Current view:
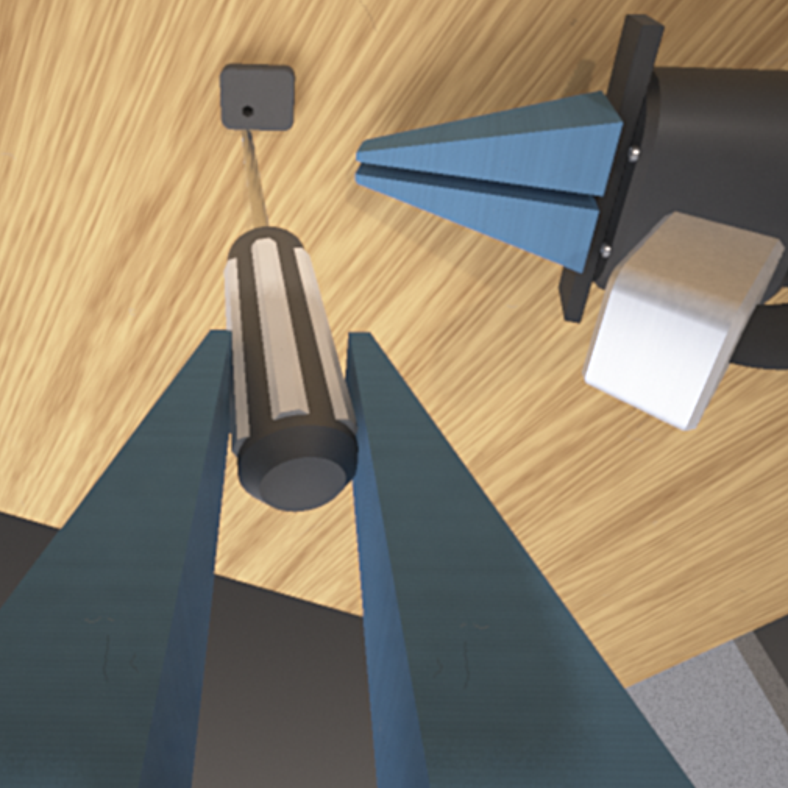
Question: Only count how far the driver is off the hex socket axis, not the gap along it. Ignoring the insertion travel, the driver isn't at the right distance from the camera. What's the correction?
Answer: Bring it closer to the camera.
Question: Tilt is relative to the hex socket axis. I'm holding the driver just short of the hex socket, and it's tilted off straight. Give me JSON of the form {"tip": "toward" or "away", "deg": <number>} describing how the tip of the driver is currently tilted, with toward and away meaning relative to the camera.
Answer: {"tip": "away", "deg": 2.5}
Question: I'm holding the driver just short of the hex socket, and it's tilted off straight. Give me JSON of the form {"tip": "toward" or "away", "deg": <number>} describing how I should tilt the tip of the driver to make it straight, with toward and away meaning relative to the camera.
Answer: {"tip": "toward", "deg": 2.5}
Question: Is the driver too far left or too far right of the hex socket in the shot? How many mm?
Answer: Right, 1.4 mm
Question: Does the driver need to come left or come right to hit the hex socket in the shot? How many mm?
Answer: Left, 1.4 mm
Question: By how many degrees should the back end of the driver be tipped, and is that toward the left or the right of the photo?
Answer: 7.3°, toward the left.
